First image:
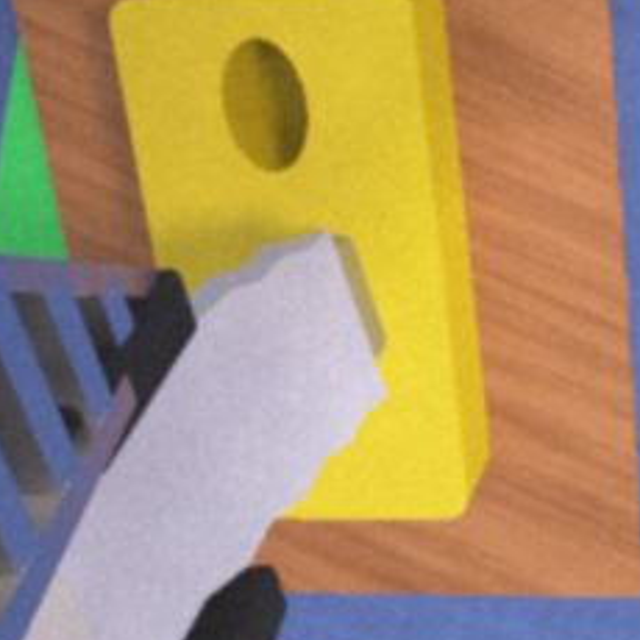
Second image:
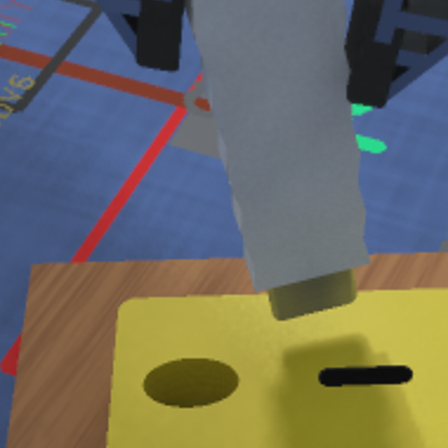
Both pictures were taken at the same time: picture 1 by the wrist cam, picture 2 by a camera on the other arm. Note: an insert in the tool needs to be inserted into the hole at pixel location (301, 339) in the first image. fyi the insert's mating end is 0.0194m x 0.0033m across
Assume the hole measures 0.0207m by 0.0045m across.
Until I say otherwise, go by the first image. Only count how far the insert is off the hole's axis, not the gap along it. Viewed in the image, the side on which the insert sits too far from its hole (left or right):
Right
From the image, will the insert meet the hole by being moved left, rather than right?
Yes
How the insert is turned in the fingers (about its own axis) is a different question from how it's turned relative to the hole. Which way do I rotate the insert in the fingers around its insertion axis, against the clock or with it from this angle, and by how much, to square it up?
With the clock, 13°
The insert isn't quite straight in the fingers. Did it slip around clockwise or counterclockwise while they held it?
It slipped around counterclockwise, 13 degrees.
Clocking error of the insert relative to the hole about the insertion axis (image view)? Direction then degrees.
CCW 13 deg
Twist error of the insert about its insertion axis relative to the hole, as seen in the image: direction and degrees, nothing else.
counterclockwise 13°
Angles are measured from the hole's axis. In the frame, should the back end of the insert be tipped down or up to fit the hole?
down
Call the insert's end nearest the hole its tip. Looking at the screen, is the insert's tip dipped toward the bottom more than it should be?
Yes
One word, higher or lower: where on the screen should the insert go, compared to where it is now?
lower
